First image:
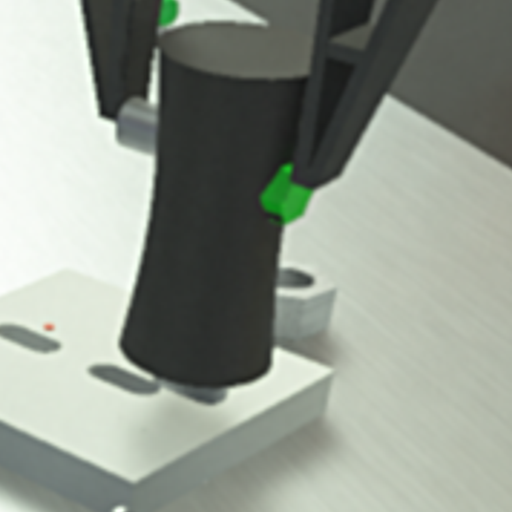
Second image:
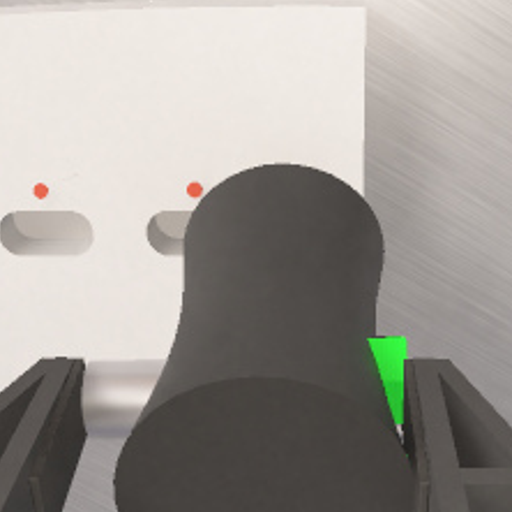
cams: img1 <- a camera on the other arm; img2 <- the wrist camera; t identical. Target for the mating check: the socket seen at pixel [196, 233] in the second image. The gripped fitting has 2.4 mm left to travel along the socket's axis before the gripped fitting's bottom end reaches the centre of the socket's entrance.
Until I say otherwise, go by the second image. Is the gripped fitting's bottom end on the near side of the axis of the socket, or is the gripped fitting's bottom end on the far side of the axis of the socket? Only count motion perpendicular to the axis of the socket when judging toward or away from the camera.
near side
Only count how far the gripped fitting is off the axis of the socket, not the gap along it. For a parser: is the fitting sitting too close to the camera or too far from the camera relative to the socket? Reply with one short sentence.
It is too close to the camera.
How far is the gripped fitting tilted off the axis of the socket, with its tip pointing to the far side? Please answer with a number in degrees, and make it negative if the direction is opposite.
-2
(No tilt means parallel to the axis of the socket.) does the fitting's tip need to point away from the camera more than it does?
yes
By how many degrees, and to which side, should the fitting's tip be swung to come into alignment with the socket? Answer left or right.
2 degrees, right
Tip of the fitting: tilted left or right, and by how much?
Left by 2°
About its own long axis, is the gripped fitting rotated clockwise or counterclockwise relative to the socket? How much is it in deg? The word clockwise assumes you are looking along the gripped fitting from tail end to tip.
counterclockwise, 2 degrees
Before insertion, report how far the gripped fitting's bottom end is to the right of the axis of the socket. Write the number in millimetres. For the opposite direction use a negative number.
10.8
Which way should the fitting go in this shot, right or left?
It should go left.
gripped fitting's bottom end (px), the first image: (189, 388)
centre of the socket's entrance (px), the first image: (123, 379)
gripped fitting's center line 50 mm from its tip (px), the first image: (238, 78)
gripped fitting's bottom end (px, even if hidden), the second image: (285, 231)
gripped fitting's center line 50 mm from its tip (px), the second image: (266, 467)
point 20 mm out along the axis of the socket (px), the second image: (172, 295)
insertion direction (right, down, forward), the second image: [0.03, -0.41, 0.91]
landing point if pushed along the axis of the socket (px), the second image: (286, 225)
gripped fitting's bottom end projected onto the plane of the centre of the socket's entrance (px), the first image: (186, 401)
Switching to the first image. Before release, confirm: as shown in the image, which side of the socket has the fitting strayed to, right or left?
Right
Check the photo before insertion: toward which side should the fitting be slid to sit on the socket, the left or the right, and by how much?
The left, 10.4 mm
